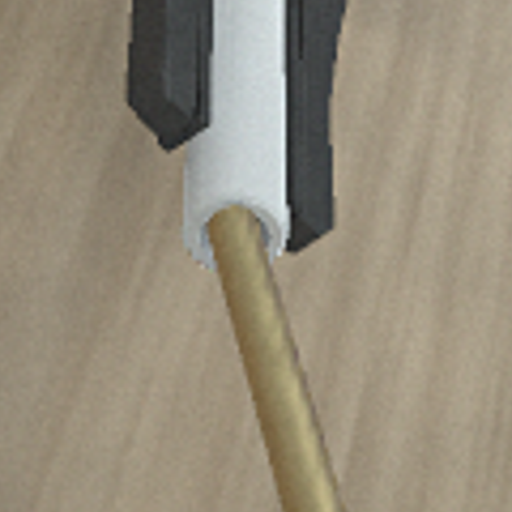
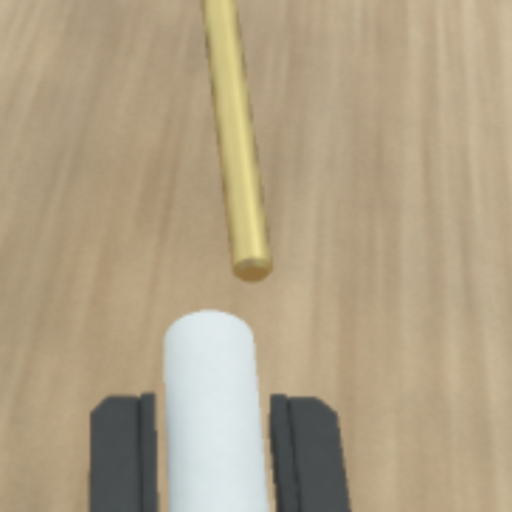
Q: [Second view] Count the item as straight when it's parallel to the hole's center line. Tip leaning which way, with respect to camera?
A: Away from the camera.
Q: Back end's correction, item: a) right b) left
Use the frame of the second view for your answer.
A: a
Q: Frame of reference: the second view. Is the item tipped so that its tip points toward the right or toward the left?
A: Its tip points toward the right.
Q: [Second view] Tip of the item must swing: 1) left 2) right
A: 1
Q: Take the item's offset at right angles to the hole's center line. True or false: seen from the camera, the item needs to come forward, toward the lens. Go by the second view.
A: False
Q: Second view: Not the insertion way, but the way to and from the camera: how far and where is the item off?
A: 3.1 mm too close to the camera
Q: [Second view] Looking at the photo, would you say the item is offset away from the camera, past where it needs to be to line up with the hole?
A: No
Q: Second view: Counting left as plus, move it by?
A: 4.7 mm
